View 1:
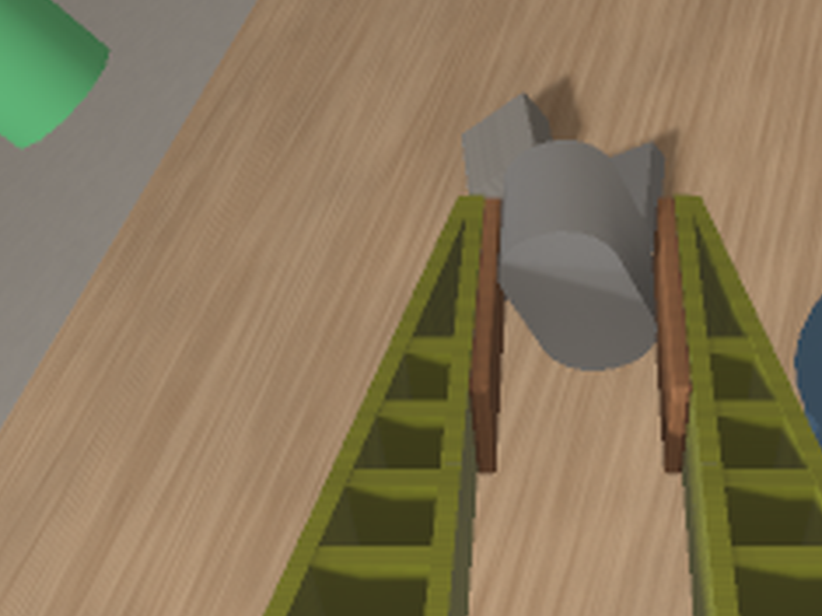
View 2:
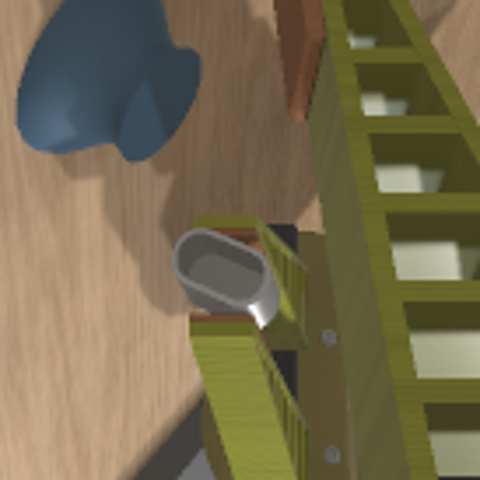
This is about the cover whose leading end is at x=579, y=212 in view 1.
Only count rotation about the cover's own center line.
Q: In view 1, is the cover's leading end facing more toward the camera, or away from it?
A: away
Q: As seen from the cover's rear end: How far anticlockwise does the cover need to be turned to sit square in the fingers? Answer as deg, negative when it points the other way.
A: -23.5
